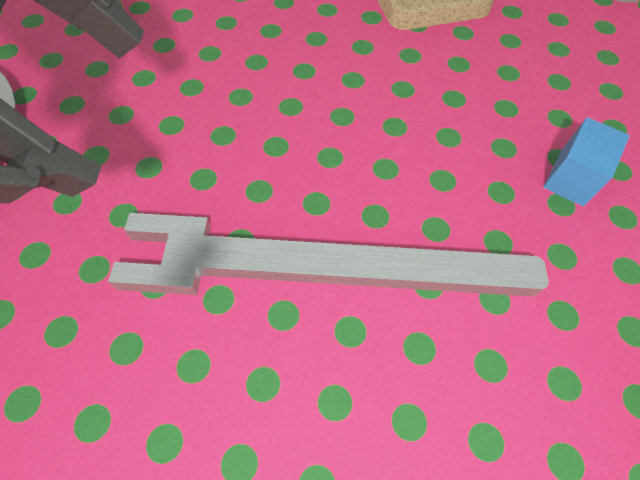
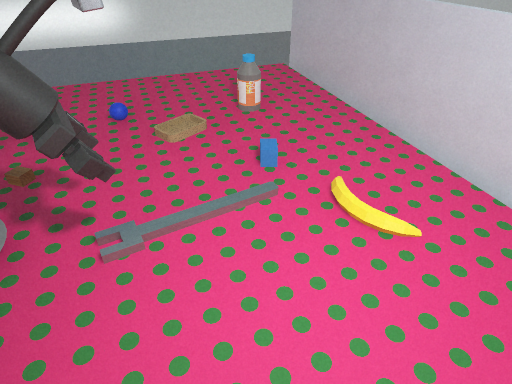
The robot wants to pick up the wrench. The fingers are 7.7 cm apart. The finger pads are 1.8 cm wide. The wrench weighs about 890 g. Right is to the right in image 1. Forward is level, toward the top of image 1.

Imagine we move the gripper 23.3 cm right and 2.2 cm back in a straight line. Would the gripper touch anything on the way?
No.
